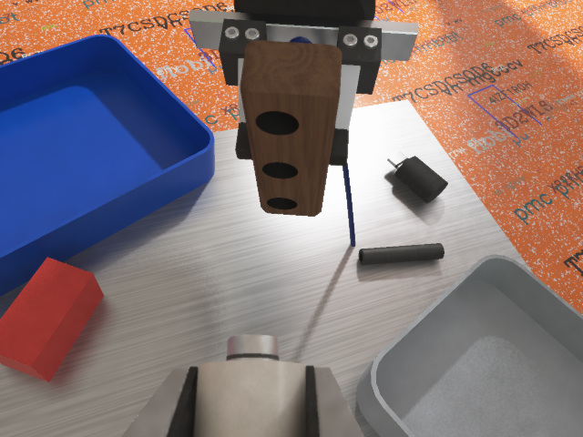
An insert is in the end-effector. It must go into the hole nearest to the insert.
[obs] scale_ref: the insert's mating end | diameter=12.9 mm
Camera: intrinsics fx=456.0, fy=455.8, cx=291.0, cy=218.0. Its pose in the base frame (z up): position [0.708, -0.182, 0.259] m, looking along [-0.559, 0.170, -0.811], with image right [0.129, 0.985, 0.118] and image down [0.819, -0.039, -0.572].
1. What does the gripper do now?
Swing the insert's rear end 4.7 deg to the left and 3.9 deg away from the viewer, pivoting on its tip. Move the insert 3.3 mm away from the viewer. Then slide it straight in.
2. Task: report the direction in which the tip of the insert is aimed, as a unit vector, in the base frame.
[-0.98, 0.10, 0.19]
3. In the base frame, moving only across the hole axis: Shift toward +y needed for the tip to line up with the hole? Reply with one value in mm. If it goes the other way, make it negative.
+0.4
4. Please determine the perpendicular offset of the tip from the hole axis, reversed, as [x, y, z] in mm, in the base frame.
[-0.8, 0.4, -3.1]
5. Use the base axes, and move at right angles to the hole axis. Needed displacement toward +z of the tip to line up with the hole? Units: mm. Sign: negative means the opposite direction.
-3.1
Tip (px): (253, 338)
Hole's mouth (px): (277, 123)
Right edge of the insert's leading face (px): (277, 339)
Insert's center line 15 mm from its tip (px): (251, 402)
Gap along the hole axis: 65.5 mm
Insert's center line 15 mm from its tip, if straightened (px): (246, 402)
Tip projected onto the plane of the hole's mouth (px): (277, 117)
